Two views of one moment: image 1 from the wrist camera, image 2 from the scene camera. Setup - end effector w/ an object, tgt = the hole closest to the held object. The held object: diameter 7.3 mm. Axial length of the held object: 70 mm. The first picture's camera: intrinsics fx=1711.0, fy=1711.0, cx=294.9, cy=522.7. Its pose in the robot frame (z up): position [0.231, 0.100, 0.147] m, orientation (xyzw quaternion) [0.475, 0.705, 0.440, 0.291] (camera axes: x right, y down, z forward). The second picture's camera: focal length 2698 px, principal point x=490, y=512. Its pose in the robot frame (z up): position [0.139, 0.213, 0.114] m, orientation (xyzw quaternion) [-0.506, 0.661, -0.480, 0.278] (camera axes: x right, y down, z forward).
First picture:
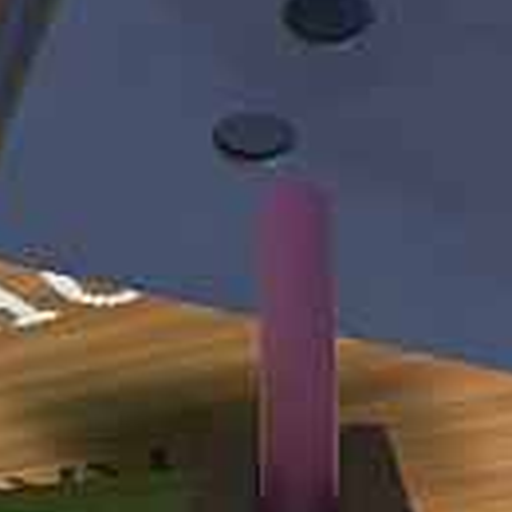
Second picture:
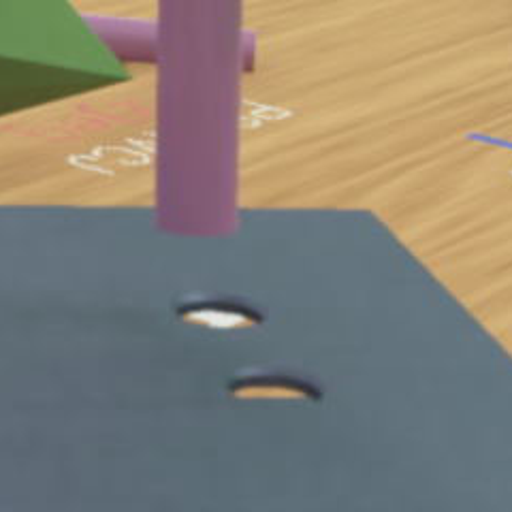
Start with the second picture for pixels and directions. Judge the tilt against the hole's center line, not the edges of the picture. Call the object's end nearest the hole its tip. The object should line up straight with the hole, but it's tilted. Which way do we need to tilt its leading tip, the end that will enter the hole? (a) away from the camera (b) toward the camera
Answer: a
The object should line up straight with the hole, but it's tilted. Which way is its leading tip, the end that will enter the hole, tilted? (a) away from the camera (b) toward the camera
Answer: b
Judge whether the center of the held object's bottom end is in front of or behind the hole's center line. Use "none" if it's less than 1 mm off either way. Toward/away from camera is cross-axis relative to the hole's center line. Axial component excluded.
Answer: in front
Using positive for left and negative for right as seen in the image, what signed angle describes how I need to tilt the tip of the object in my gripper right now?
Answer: 3°
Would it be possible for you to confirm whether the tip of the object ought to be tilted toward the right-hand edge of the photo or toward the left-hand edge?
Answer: It ought to be tilted toward the left-hand edge.
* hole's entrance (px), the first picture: x=254, y=141
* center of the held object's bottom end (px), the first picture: x=296, y=202
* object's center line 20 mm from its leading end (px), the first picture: x=297, y=384
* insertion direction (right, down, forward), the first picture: [-0.01, -0.90, 0.44]
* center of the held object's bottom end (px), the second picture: x=195, y=226
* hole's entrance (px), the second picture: x=219, y=309
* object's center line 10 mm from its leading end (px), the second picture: x=198, y=113
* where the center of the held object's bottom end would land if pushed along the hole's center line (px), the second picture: x=188, y=319
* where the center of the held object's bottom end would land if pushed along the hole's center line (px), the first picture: x=295, y=134
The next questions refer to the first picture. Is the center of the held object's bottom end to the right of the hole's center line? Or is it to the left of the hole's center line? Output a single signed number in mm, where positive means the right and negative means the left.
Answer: +4.2
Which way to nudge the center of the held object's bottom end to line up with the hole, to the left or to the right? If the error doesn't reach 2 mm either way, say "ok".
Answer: left
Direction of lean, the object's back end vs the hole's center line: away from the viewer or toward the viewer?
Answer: away
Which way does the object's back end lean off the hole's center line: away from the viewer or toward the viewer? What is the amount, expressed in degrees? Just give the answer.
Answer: away, 5 degrees
